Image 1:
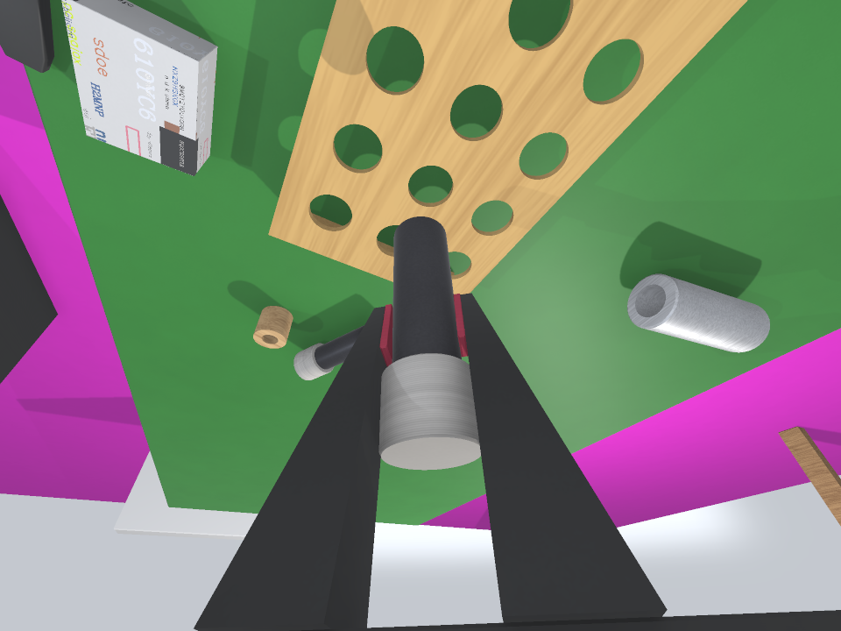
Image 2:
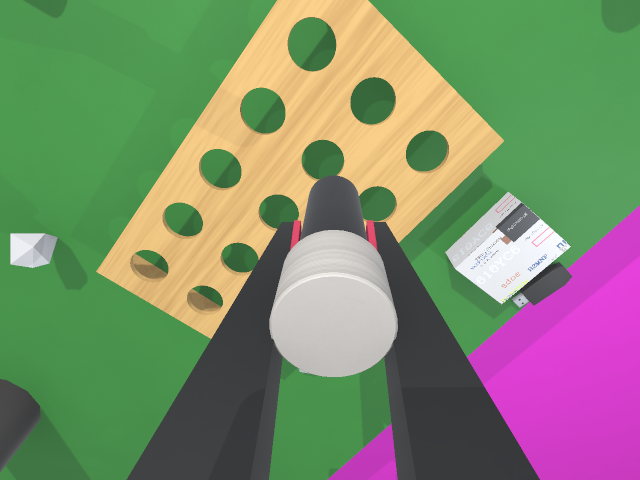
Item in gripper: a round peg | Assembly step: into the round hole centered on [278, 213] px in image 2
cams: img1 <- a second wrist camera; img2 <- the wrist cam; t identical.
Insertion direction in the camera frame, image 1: [-0.01, -0.76, 0.64]

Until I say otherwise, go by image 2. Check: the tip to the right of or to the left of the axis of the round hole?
Right

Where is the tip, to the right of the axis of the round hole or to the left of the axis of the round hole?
Right
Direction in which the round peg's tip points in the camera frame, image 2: [0.01, -0.41, 0.91]
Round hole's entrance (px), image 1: (476, 114)
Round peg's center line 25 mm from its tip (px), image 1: (422, 287)
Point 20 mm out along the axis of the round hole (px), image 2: (273, 231)
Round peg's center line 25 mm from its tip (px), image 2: (333, 224)

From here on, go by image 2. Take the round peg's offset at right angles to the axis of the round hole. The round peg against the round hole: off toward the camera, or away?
toward the camera

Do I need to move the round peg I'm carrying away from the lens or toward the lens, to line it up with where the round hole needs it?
I need to move it away from the lens.
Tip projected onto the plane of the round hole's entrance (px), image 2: (332, 170)
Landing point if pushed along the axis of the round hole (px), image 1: (418, 180)
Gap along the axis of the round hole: 37.2 mm

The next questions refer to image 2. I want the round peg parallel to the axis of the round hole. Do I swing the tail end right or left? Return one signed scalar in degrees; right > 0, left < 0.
1
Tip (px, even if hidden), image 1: (419, 235)
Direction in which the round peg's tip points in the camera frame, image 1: [-0.04, -0.78, 0.62]
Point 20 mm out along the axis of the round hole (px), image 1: (483, 139)
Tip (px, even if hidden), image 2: (333, 198)

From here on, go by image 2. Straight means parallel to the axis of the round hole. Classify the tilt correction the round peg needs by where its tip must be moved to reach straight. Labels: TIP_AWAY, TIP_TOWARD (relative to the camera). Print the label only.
TIP_TOWARD

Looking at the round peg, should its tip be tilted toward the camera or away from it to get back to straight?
toward

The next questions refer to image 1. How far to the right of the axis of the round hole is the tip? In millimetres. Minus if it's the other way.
-25.4

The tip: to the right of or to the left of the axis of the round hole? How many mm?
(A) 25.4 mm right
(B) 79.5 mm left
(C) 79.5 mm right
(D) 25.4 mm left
D
